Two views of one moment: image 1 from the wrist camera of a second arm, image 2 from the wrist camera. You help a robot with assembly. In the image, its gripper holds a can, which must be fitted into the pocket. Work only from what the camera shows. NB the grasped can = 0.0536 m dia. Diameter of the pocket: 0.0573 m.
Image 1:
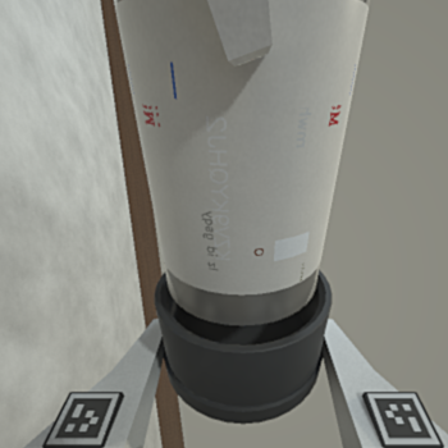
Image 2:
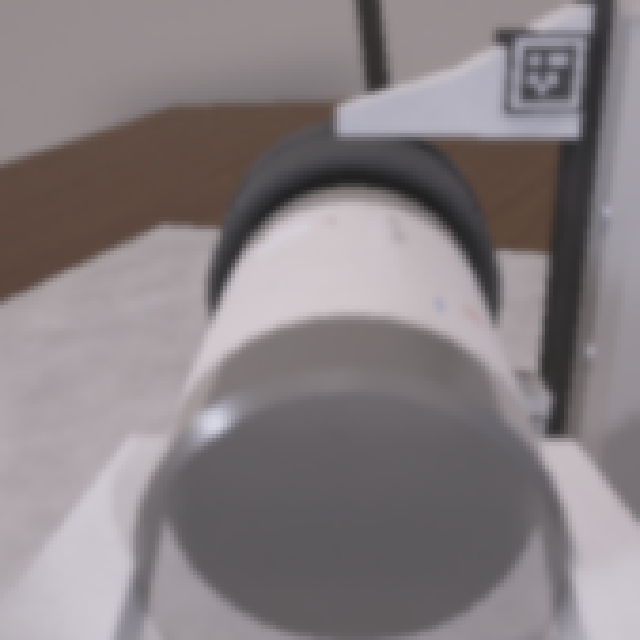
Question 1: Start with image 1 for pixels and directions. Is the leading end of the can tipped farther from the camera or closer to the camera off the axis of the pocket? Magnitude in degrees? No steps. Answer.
0.1° closer
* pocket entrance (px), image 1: (243, 283)
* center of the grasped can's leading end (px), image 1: (242, 278)
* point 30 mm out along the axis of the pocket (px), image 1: (243, 207)
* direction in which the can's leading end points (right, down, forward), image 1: [0.00, 0.81, 0.59]
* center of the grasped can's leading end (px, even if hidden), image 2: (352, 307)
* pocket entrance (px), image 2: (353, 301)
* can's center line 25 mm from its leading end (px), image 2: (352, 353)
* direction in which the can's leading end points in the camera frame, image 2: [0.03, -0.38, 0.93]
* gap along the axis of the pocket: 2.3 mm
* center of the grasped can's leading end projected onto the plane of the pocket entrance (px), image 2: (352, 303)
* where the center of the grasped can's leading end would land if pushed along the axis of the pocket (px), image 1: (242, 283)
